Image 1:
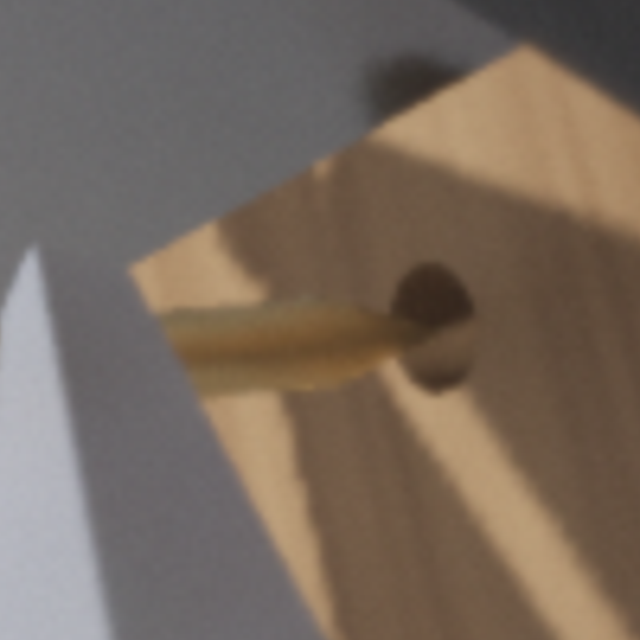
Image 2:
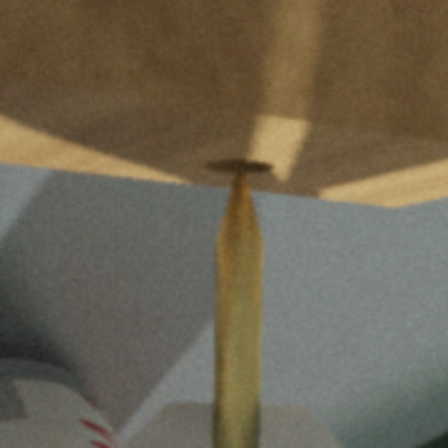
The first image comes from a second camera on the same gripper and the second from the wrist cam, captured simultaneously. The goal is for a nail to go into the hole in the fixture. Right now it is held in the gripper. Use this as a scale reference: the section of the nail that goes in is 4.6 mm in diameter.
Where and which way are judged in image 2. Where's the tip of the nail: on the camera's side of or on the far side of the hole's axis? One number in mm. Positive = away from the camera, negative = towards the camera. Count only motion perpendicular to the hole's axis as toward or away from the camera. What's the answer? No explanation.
-0.2

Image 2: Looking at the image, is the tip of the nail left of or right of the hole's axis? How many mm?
0.2 mm right

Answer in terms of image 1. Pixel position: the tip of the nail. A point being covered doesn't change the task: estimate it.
(430, 333)

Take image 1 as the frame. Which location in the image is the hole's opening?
(432, 328)

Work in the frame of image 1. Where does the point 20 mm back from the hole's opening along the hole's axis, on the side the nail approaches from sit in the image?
(124, 355)

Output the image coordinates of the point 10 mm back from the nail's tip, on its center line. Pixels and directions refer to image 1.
(282, 346)

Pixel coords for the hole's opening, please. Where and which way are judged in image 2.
(239, 166)

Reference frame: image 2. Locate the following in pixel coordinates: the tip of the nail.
(241, 168)

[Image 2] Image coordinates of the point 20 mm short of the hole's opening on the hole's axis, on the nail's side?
(235, 373)

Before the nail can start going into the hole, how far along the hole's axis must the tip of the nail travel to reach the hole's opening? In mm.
0.2 mm

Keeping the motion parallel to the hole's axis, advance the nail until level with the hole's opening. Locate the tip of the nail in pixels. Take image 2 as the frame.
(241, 166)

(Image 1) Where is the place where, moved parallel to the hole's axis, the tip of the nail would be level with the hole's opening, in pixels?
(432, 333)
